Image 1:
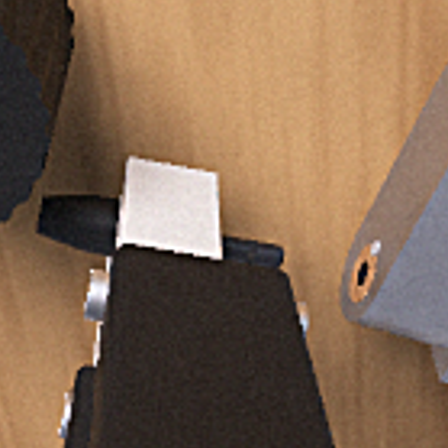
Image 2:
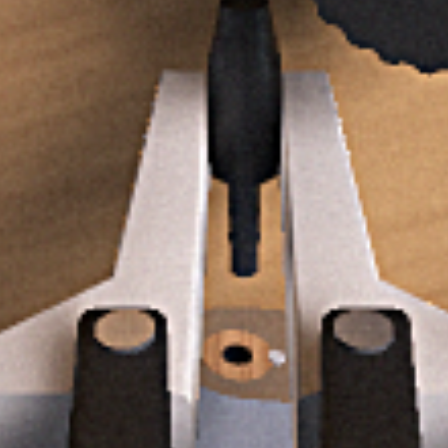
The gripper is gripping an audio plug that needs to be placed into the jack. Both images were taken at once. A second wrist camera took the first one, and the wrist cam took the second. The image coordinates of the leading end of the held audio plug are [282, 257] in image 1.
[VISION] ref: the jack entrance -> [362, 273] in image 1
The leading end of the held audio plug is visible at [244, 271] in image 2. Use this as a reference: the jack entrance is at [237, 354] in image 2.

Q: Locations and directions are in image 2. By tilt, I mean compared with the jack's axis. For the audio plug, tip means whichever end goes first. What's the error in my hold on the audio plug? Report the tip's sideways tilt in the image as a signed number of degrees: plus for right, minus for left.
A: 7°
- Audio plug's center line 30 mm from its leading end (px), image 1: [71, 220]
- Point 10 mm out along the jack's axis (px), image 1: [300, 255]
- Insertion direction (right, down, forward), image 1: [0.93, 0.28, 0.25]
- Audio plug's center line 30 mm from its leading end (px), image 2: [244, 38]
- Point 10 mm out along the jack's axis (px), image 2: [247, 286]
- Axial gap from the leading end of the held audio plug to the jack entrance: 13 mm
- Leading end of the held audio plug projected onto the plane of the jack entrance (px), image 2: [231, 359]
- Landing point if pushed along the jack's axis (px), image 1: [361, 280]
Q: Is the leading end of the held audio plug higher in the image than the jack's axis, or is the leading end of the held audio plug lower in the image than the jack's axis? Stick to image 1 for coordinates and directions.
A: Lower
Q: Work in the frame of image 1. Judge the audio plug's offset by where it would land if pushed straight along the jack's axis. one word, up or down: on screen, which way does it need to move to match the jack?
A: up
